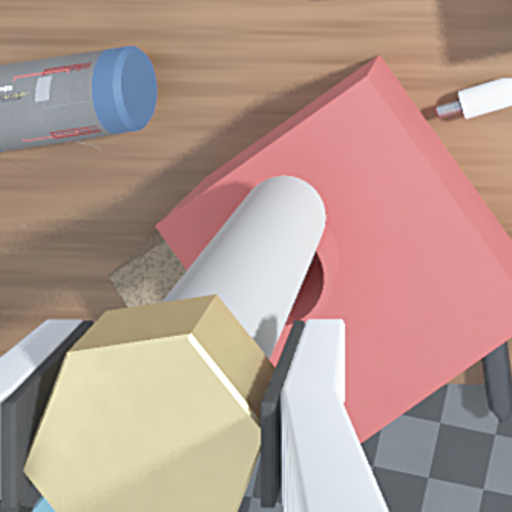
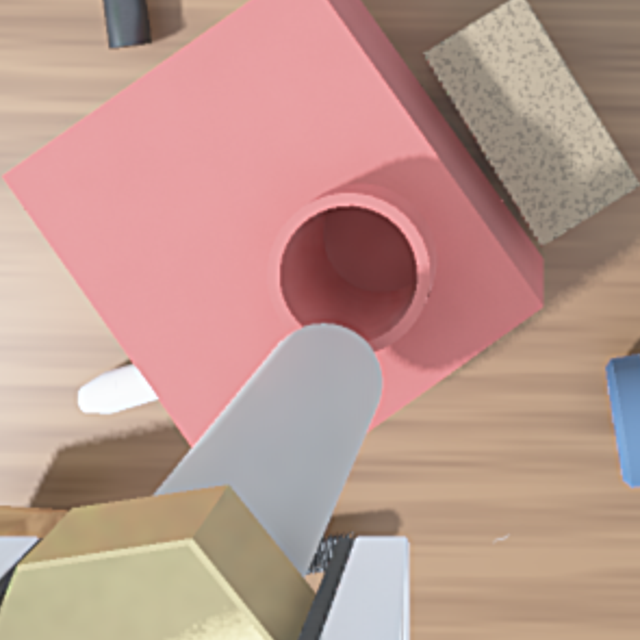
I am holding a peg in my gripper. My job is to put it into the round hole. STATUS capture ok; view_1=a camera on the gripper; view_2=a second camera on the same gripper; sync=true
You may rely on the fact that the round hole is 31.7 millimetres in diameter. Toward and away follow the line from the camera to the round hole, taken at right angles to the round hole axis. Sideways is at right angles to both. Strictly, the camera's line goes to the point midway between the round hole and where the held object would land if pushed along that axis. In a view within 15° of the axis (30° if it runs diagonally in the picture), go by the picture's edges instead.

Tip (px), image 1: [283, 217]
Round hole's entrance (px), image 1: [275, 278]
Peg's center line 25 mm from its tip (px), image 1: [261, 253]
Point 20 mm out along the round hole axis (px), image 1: [258, 312]
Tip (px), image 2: [323, 383]
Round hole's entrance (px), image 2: [348, 274]
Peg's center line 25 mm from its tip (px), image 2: [292, 433]
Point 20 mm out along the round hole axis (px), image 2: [328, 300]
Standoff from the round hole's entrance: 0.0064 m
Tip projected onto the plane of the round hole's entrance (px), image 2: [329, 372]
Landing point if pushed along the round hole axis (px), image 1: [288, 209]

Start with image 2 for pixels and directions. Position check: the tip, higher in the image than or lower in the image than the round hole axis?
Lower

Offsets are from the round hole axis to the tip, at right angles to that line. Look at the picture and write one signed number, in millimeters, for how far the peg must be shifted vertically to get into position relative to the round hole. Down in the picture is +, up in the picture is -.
-22.2 mm

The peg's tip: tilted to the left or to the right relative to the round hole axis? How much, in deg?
0°

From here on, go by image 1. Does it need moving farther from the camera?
Yes.

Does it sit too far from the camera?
No.
